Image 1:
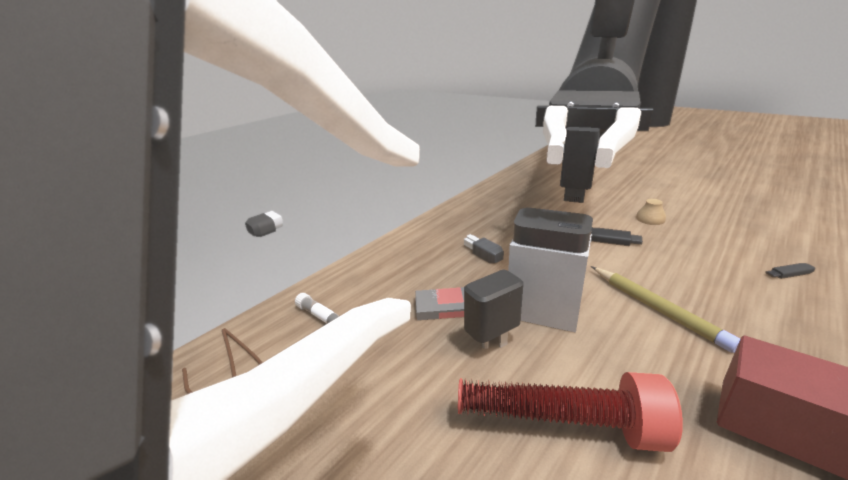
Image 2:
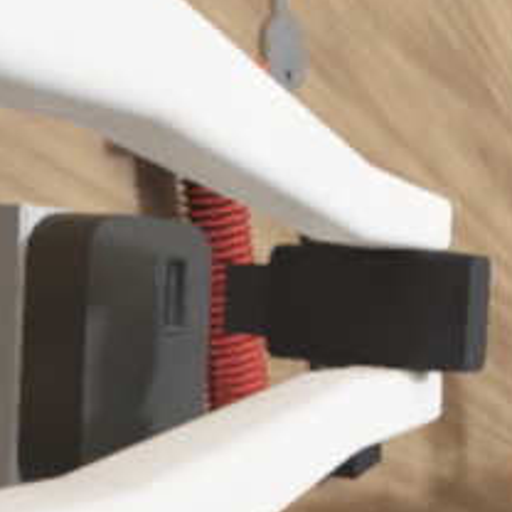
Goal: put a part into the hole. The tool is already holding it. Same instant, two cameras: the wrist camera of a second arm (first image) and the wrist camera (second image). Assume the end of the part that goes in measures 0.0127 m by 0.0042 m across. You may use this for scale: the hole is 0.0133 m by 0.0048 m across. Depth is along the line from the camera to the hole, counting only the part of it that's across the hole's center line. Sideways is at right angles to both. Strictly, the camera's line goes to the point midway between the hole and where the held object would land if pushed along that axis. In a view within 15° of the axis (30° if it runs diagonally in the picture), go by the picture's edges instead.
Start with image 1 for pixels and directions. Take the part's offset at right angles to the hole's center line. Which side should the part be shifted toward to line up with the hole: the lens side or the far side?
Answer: the lens side
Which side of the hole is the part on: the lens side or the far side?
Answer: the far side
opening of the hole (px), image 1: (569, 225)
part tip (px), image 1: (573, 201)
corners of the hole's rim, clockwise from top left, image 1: (560, 222), (580, 225), (580, 228), (559, 225)
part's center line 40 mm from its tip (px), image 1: (581, 140)
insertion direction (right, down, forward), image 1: [0.05, 0.88, 0.48]
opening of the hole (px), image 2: (175, 294)
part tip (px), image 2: (230, 297)
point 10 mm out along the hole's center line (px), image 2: (219, 297)
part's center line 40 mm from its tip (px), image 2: (437, 311)
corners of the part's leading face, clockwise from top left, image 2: (224, 261), (239, 262), (235, 333), (221, 334)
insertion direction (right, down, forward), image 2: [-0.92, -0.06, 0.39]
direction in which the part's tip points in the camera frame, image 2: [-0.92, -0.06, 0.39]
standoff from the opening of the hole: 16 mm
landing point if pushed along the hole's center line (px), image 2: (158, 293)
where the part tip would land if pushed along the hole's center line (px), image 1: (570, 222)
